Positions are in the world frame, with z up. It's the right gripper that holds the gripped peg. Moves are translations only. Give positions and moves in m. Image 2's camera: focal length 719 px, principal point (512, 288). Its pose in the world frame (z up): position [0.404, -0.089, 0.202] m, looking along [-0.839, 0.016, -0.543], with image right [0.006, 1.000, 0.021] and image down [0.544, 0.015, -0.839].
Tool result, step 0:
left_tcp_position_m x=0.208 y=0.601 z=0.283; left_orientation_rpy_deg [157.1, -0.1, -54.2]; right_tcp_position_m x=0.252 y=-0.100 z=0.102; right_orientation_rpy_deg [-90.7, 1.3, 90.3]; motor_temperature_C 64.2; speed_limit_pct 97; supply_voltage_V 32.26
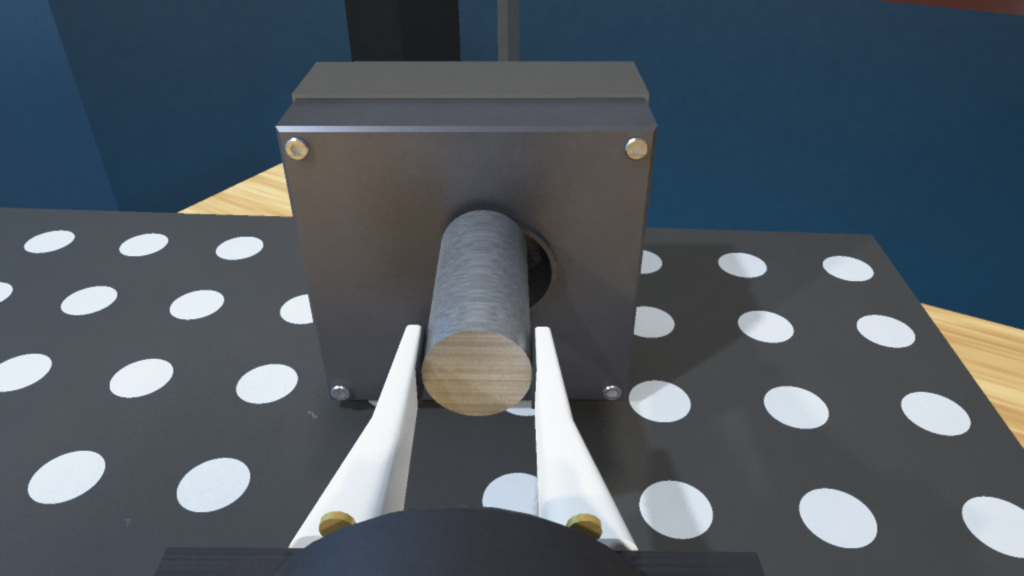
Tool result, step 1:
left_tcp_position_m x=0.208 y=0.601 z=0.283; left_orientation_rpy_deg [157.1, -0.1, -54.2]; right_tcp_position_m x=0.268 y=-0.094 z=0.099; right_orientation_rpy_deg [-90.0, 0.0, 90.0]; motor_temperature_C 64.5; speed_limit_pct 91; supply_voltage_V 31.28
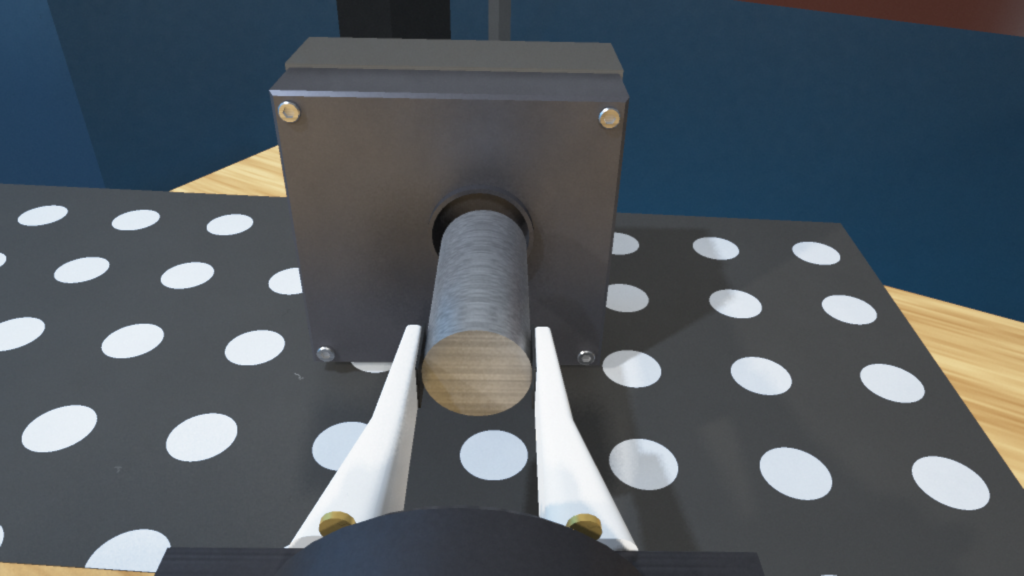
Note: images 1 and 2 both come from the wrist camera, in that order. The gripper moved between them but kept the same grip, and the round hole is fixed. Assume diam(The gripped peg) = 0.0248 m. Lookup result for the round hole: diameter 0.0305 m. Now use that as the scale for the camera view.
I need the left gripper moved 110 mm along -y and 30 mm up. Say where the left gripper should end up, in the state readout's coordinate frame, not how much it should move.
x=0.208 y=0.491 z=0.313
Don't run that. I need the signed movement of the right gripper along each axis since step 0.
x=0.016 y=0.006 z=-0.003
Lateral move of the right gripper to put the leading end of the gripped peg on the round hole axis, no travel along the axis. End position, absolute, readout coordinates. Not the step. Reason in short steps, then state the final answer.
Now at x=0.268 y=-0.094 z=0.099
Move by x=0.000 y=-0.001 z=-0.006
x: 0.268 + 0.000 = 0.268
y: -0.094 - 0.001 = -0.095
z: 0.099 - 0.006 = 0.093
=> x=0.268 y=-0.095 z=0.093
